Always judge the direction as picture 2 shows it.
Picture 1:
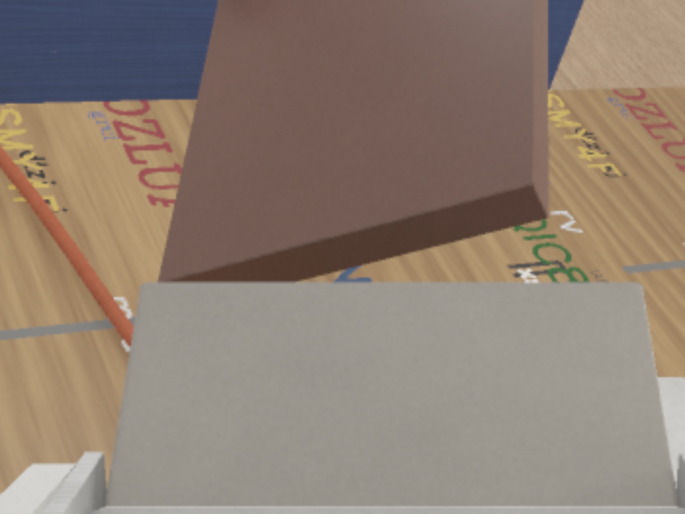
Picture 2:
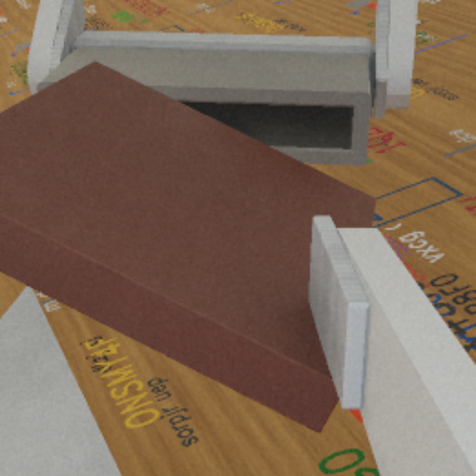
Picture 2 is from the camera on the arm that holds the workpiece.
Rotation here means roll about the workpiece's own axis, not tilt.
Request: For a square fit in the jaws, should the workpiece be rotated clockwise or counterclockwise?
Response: counterclockwise
